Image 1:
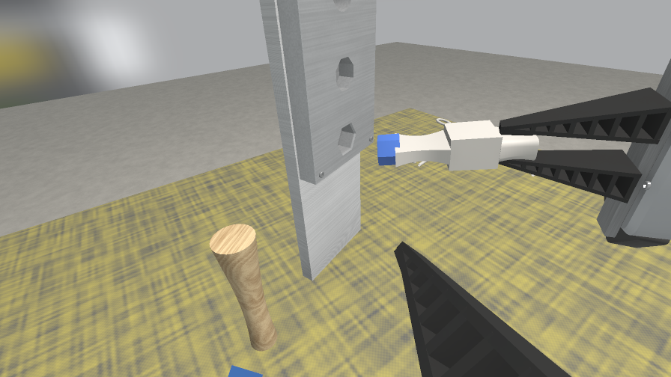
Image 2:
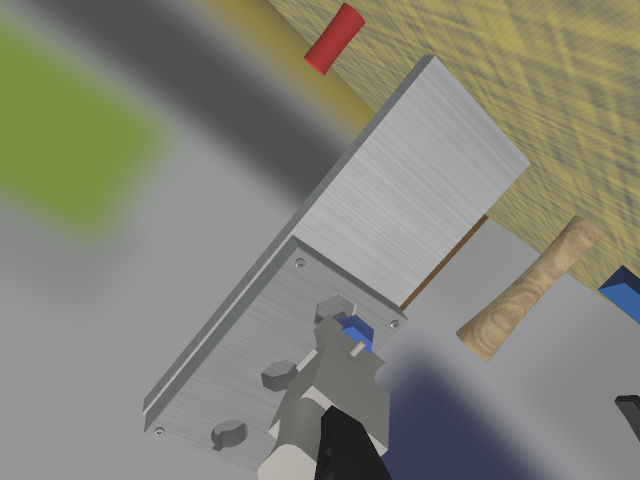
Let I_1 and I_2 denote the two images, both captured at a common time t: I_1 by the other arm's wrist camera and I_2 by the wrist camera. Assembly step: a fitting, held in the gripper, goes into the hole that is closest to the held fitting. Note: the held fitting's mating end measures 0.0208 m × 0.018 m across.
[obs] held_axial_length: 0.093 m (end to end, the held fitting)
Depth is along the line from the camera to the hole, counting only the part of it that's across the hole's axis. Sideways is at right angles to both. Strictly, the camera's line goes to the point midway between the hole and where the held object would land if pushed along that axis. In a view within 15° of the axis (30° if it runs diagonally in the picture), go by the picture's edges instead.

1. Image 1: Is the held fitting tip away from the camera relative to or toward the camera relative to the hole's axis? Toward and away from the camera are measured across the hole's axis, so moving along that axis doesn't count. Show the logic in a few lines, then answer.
Image 1: tip at x=378, y=150, hole at x=347, y=139
Image 2: tip at x=352, y=335, hole at x=335, y=314
Let g be the gap along the axis, d the offset away from image 1's camera, and s the offset downward in image 1
s ≈ 2.4 mm
In image 1 it looks 22.2 mm out along the axis: 0.86 g + 0.51 d = 22.2
In image 2 it looks 11.5 mm out along the axis: 0.62 g - 0.79 d + 0.02 s = 11.5
Solving: g = 23.5 mm, d = 3.9 mm
Answer: away
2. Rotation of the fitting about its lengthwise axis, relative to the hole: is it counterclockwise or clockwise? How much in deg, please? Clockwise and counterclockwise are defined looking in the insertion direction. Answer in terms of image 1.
1° counterclockwise
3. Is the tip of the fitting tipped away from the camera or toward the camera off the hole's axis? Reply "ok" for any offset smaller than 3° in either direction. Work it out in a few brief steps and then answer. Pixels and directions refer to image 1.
If it were straight, the fitting would be seen about 65° from end-on
It's seen about 87° from end-on
Its tail end leans 87 - 65 = 22° away from the camera, so its tip points toward the camera
Answer: toward
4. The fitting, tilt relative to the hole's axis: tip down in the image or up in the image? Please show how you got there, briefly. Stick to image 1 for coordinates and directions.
Tip at x=378, y=150
50 mm back along its center line: x=455, y=145
If it were straight, that would be at x=452, y=168
The difference has a component of 23.9 px up in the image
At about 1.64 px/mm, that's 23.9 / 1.64 = 14.6 mm
Its tail end leans asin(14.6 / 50) = 17° that way, so its tip points down in the image
Answer: down
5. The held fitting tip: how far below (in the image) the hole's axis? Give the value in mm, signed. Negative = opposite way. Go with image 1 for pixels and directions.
2.4
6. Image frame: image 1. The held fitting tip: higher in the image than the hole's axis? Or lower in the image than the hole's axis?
lower
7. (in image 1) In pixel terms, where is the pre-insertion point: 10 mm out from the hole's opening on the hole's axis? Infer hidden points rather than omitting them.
x=359, y=142
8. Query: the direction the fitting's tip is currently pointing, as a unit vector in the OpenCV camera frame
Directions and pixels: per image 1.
[-0.98, 0.03, 0.19]
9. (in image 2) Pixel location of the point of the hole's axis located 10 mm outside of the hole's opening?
x=341, y=325
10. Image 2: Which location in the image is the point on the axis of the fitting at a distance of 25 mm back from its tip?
x=345, y=361
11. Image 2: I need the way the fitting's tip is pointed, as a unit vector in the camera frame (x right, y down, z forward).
[0.17, -0.20, 0.96]
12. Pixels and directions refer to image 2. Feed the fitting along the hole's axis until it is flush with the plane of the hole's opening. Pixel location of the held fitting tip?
x=337, y=306
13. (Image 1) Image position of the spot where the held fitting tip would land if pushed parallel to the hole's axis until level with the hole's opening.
x=349, y=143
